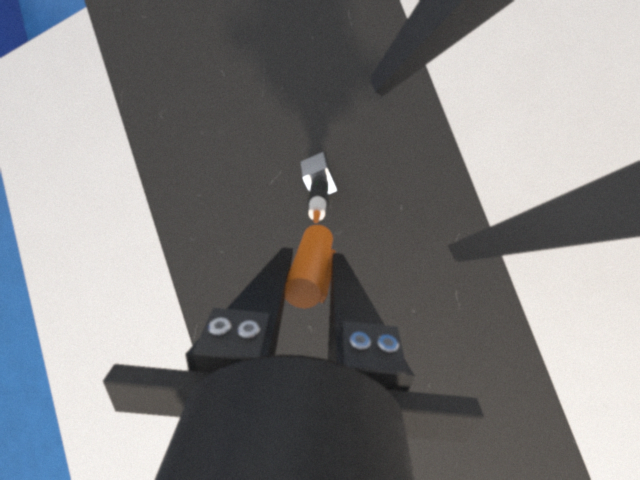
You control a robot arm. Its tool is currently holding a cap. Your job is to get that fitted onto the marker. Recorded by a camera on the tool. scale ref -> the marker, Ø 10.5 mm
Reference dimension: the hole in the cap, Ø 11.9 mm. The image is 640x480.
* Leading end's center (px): (318, 237)
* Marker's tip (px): (316, 220)
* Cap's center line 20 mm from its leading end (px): (312, 258)
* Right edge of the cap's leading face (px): (332, 239)
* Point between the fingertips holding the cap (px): (312, 253)
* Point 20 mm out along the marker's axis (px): (314, 238)
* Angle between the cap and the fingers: 6.1 deg
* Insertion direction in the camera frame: [0.02, -0.51, 0.86]
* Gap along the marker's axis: 19 mm
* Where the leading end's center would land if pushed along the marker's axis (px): (319, 221)
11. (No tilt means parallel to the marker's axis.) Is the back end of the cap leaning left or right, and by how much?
Left, 5.9°
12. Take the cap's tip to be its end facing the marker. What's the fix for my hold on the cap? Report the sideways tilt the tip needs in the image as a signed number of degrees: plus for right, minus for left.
-5.9°
